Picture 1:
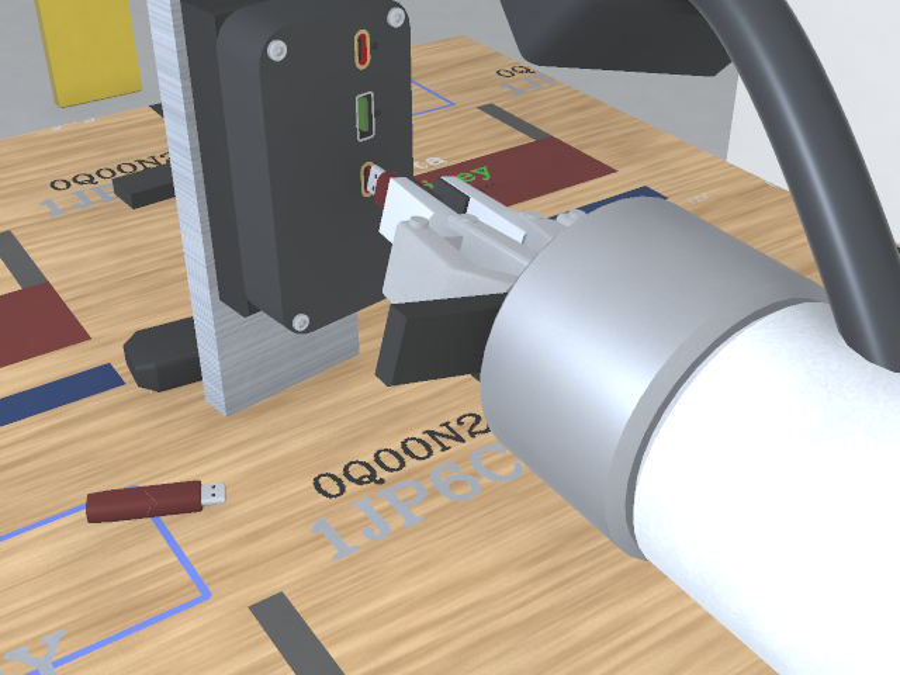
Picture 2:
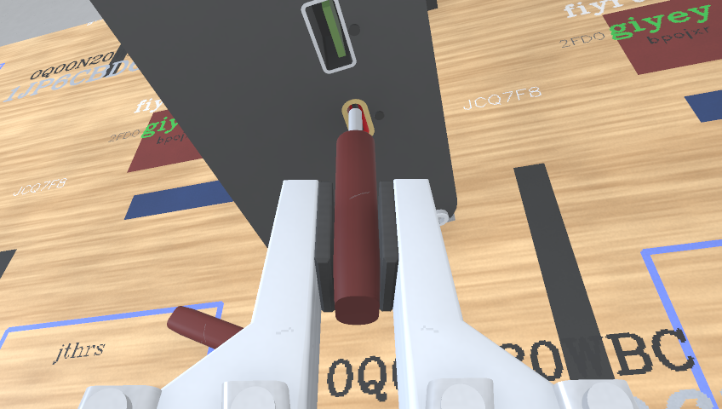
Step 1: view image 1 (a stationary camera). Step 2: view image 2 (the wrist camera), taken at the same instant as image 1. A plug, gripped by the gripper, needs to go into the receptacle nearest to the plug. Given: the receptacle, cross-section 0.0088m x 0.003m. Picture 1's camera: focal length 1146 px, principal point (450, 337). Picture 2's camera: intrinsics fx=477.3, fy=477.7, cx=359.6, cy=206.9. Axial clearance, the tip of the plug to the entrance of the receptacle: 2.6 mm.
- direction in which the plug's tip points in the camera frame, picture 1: [-0.57, -0.47, 0.67]

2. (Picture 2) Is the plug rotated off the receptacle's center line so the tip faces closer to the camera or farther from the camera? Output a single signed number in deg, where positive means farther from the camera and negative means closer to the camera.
-2.4

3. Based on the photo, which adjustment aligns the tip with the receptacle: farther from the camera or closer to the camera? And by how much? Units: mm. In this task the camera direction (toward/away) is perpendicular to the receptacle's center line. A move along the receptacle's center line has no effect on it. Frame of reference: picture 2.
farther, 1.5 mm

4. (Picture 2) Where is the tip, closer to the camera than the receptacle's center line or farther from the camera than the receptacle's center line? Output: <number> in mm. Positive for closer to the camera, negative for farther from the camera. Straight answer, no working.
+1.5
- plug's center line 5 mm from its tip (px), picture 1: (381, 184)
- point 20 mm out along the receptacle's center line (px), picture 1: (413, 202)

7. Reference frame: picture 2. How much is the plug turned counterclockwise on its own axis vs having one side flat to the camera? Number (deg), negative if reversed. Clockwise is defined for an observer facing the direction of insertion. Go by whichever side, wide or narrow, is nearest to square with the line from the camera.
0.0
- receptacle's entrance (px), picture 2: (358, 120)
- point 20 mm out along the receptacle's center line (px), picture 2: (372, 192)
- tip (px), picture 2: (355, 123)

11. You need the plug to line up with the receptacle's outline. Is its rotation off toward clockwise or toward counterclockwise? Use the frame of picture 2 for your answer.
It's off toward clockwise.

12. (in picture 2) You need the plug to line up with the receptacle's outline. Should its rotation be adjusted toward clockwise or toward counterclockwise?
It should be adjusted toward counterclockwise.

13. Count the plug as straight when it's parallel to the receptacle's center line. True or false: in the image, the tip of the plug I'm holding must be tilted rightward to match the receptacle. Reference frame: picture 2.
False

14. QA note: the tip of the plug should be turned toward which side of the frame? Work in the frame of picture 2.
Left
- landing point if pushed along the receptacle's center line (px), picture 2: (353, 115)
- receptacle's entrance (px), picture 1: (368, 179)
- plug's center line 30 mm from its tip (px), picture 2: (356, 253)
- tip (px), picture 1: (372, 177)
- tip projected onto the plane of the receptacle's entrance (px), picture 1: (366, 174)

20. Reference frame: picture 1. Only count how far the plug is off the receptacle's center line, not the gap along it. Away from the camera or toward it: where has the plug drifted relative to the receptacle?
Toward it

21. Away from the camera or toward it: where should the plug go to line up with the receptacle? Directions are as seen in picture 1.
Away from it
